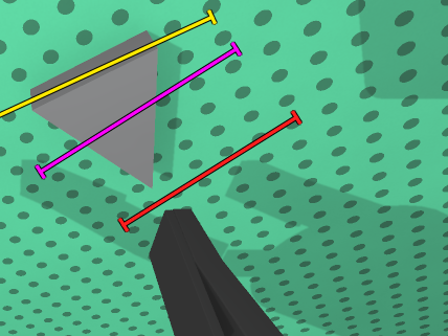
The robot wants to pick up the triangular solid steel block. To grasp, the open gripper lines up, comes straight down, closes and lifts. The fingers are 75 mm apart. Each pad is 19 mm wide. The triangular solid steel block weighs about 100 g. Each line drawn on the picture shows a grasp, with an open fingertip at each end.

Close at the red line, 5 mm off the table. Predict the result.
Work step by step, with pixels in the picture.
Open fingertips: (123, 224) and (296, 117)
Way in: clear.
Between the pads: nothing. They close 7 mm to the side of it.
Answer: The fingers miss it, and close on air.
